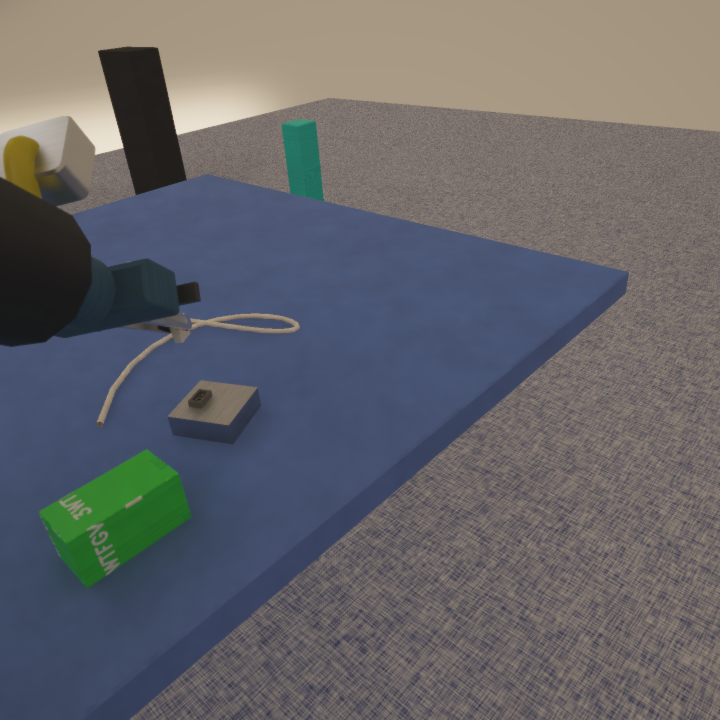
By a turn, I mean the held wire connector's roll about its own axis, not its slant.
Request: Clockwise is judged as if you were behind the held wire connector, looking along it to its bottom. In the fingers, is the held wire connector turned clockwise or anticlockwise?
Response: Clockwise
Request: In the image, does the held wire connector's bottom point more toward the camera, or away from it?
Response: Away
